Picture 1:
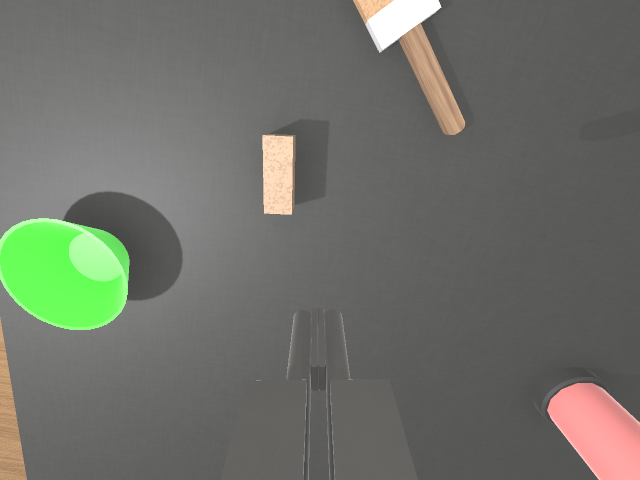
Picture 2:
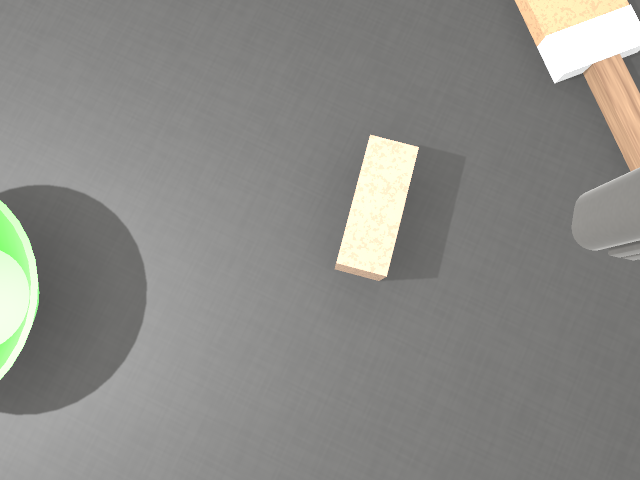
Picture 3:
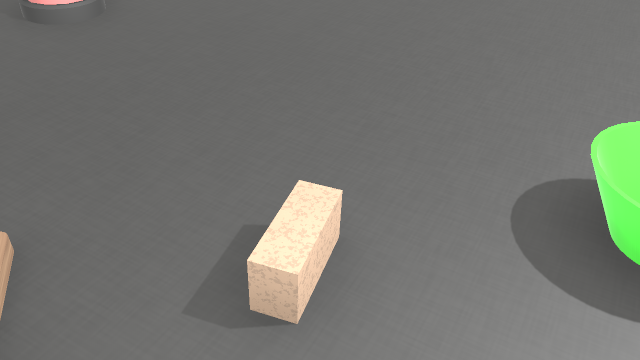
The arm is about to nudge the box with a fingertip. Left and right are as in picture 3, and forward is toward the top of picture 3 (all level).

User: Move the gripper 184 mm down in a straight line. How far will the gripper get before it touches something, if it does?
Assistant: All the way
